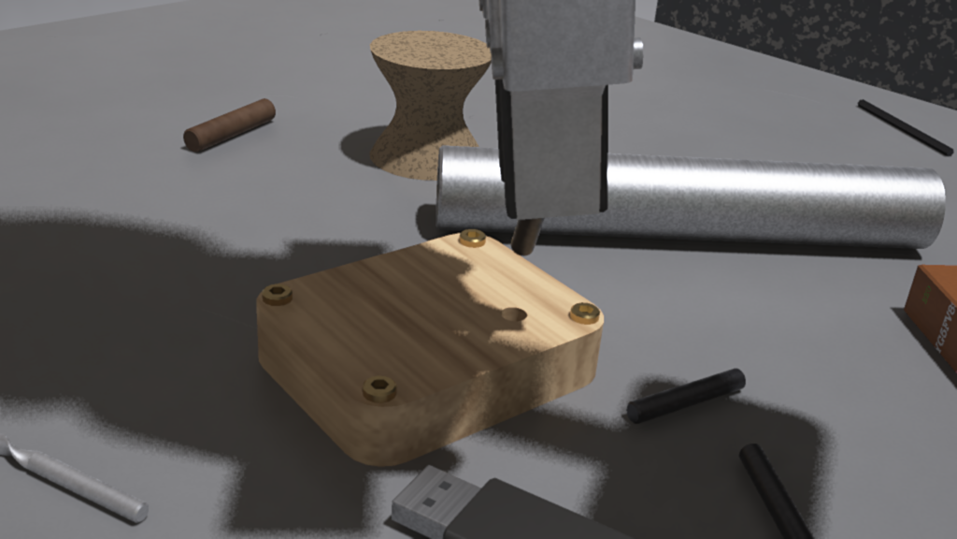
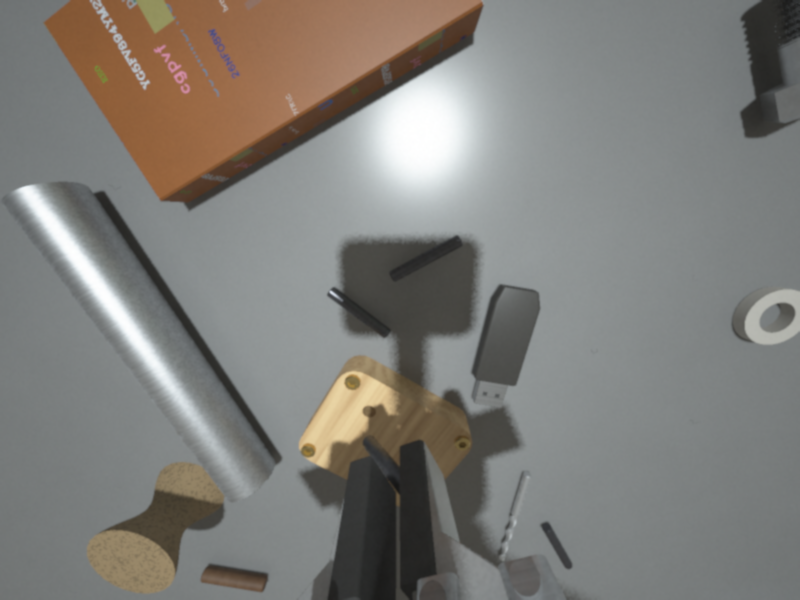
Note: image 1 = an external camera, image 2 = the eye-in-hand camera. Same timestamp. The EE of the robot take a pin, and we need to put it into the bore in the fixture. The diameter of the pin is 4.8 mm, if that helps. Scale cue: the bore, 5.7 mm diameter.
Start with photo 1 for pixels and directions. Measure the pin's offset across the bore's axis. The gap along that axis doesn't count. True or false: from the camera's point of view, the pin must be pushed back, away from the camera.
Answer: True

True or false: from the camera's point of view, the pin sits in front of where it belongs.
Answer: True

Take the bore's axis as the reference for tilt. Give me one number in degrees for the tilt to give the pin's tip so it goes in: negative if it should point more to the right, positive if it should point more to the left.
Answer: -6°

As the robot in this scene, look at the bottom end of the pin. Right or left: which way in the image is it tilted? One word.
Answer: left

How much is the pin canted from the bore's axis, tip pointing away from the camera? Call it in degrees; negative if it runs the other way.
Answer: 32

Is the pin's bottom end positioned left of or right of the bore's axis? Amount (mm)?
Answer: 0.2 mm right
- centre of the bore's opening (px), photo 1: (514, 314)
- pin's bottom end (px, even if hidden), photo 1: (522, 246)
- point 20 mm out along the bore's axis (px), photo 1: (522, 230)
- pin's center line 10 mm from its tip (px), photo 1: (530, 221)
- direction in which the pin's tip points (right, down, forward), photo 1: [-0.12, 0.46, 0.88]
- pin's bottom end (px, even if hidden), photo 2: (368, 441)
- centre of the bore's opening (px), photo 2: (369, 411)
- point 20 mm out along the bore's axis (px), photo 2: (360, 448)
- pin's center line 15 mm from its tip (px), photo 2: (385, 462)
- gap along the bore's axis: 17.6 mm
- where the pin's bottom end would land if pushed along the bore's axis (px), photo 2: (374, 409)
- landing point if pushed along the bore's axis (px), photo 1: (514, 320)

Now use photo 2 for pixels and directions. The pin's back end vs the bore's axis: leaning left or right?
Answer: right

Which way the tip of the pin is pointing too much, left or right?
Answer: It points too much to the left.
